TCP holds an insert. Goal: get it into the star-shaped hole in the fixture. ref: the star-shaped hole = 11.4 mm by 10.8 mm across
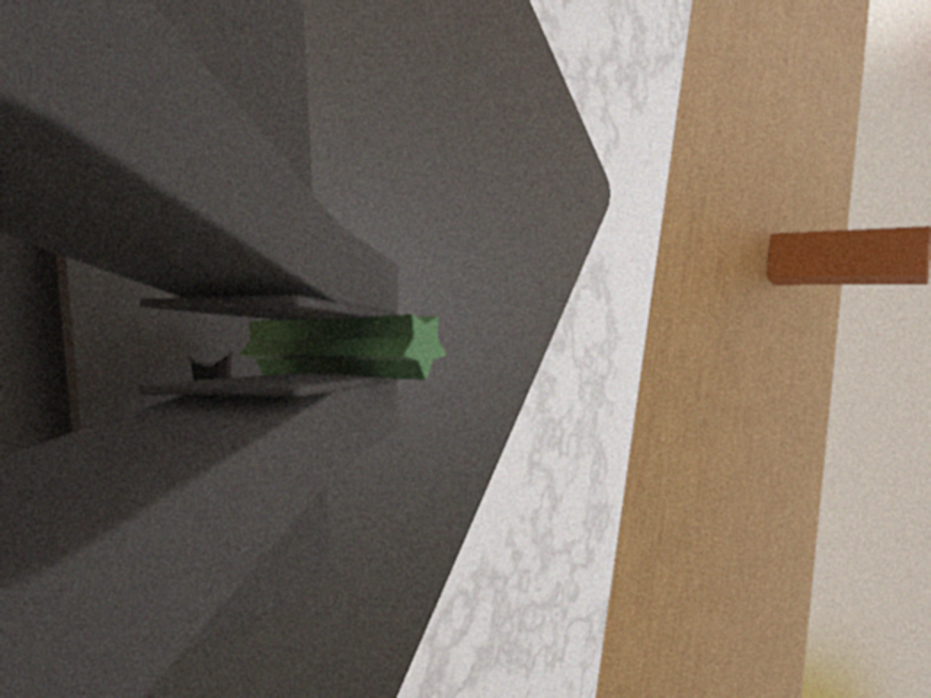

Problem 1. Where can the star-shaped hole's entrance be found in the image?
(212, 386)
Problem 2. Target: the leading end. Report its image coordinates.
(263, 345)
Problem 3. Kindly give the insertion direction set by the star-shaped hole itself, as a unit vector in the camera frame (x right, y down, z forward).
[-0.79, -0.05, 0.61]
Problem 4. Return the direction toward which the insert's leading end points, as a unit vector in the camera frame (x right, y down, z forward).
[-0.82, 0.00, 0.57]
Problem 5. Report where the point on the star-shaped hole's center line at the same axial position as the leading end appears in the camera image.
(247, 391)
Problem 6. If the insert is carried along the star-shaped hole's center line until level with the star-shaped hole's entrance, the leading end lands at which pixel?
(228, 342)
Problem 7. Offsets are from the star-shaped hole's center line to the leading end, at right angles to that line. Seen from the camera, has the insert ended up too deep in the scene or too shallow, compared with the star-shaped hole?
Too deep
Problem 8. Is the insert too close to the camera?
No.
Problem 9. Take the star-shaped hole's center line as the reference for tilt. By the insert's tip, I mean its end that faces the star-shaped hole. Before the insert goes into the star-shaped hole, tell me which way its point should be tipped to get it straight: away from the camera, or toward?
Away
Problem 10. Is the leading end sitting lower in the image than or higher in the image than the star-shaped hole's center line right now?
Higher
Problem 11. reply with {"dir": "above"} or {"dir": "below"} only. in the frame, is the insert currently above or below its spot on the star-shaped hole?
{"dir": "above"}
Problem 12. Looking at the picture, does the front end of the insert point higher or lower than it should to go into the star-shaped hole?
lower
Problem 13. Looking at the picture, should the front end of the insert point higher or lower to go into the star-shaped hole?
higher
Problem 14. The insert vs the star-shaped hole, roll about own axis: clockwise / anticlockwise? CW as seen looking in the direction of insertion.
Clockwise
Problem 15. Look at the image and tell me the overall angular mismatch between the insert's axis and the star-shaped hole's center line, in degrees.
4
